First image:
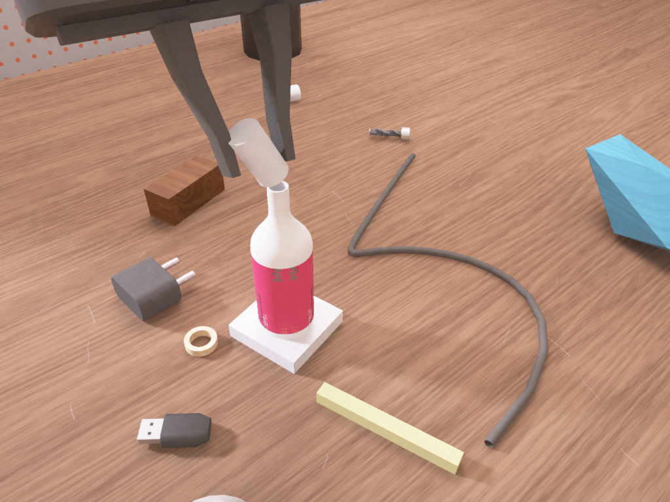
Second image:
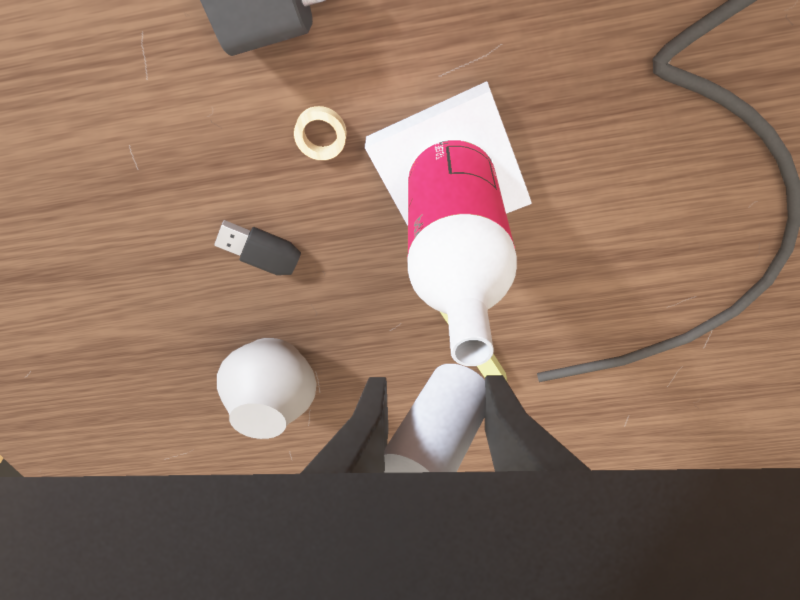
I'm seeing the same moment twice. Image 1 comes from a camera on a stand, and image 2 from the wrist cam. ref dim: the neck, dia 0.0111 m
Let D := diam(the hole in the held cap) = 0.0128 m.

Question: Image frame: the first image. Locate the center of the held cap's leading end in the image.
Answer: [273, 174]

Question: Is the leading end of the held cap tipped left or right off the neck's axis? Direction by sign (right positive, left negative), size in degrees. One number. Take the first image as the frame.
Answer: 25

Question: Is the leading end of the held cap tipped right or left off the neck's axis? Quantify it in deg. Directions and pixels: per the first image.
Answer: right, 25°

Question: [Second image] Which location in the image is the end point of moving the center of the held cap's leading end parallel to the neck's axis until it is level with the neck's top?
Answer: [459, 360]

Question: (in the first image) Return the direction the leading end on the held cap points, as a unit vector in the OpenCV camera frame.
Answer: [0.38, 0.53, 0.76]

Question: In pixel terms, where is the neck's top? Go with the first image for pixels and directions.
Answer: [277, 186]

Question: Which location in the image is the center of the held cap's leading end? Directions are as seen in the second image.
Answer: [462, 387]

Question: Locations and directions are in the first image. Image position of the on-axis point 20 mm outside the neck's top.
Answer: [275, 151]

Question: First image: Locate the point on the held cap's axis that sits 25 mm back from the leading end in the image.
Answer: [247, 139]

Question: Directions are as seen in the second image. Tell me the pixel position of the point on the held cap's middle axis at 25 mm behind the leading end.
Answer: [419, 463]

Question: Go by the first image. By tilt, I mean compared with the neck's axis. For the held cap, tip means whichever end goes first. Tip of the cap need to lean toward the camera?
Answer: Yes

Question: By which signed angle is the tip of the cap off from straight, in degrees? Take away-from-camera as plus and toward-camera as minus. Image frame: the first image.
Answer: +12°

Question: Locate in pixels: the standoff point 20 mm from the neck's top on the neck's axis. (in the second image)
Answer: [479, 412]

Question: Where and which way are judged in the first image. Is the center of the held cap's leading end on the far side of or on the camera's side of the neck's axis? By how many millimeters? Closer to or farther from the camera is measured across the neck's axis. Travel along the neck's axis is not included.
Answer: camera's side, 4.1 mm

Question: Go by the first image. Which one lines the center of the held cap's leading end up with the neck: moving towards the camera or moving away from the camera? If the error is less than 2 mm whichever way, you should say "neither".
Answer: away

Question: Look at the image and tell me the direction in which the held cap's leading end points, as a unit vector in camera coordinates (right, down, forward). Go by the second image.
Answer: [0.46, -0.58, 0.67]

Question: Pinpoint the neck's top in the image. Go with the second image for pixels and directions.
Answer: [472, 352]

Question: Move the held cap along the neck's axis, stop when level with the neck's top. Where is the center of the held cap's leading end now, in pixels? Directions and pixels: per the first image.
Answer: [274, 190]

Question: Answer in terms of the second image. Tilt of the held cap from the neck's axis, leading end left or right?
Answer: right

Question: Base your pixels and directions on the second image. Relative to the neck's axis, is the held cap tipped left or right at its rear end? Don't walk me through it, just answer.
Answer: left
